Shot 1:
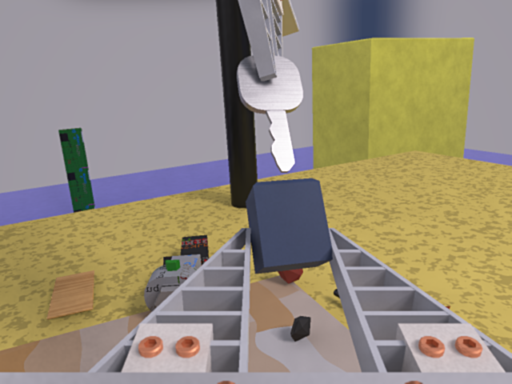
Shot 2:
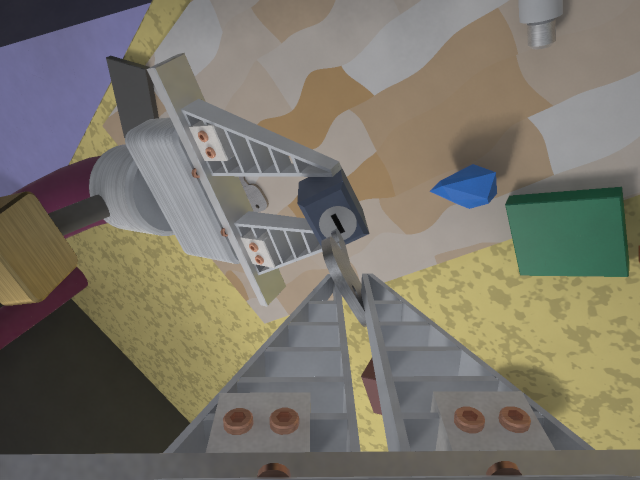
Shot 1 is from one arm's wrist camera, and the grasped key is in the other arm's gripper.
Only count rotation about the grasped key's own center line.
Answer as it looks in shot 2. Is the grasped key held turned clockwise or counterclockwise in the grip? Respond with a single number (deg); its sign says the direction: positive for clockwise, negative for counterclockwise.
-30.2
